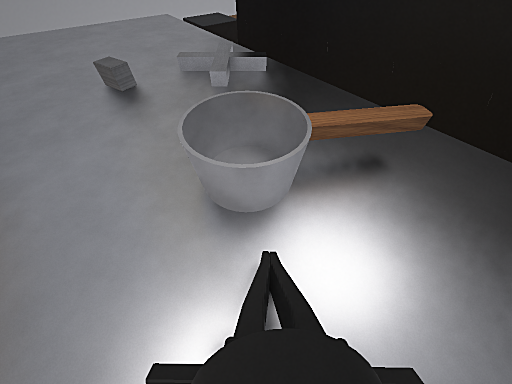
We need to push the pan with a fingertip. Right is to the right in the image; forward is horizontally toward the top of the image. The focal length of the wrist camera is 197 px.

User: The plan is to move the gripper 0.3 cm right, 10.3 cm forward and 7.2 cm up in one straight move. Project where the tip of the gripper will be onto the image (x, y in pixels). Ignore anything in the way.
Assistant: (273, 102)

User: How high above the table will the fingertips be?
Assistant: 8.0 cm

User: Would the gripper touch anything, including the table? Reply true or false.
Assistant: true
